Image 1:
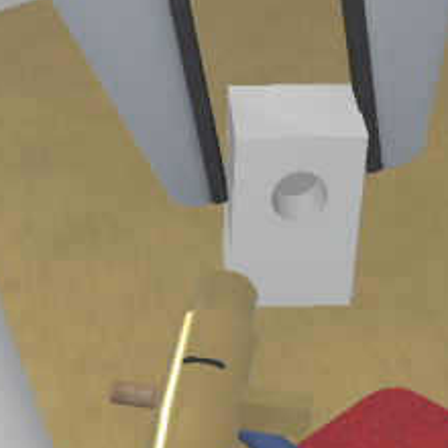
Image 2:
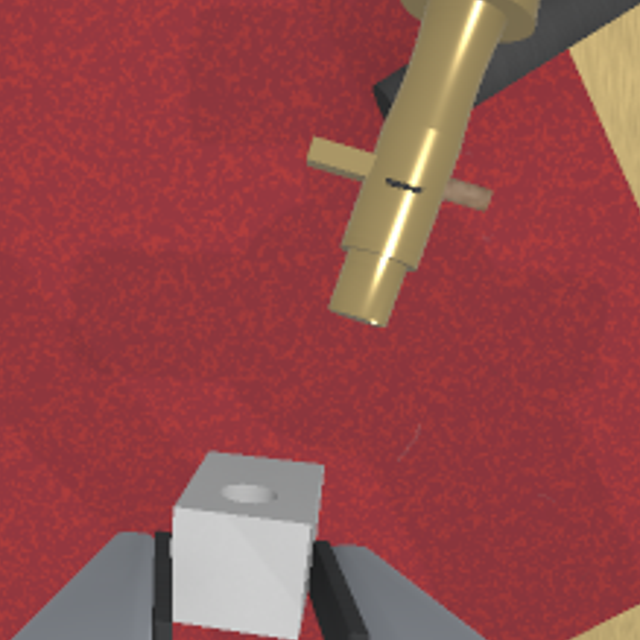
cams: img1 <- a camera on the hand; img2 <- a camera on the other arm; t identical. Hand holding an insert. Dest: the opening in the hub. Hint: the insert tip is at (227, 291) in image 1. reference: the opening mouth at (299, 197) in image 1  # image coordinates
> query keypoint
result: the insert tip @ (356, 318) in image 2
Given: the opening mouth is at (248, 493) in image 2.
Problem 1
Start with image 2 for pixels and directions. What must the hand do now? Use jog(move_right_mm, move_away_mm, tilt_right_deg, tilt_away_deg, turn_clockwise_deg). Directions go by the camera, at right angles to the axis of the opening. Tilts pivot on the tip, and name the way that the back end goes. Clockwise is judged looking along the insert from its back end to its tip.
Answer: jog(-11.2, 1.7, -14, -12, 0)
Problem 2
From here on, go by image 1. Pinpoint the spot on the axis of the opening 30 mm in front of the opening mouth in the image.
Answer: (326, 323)
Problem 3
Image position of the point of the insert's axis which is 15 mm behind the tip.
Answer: (204, 386)
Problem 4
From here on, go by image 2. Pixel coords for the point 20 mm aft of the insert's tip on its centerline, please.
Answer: (414, 157)
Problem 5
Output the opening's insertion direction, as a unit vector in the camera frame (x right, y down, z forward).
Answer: [-0.05, 0.95, 0.32]
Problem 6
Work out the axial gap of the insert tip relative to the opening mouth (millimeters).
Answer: 24.5 mm
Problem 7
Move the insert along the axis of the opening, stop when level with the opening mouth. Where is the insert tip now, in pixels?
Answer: (333, 506)
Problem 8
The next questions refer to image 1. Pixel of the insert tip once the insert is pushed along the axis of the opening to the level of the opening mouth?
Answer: (216, 191)
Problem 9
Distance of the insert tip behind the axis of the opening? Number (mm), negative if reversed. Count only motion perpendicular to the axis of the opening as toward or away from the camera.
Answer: -3.1
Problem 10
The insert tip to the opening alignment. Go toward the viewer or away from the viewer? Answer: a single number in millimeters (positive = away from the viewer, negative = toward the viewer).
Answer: 3.1
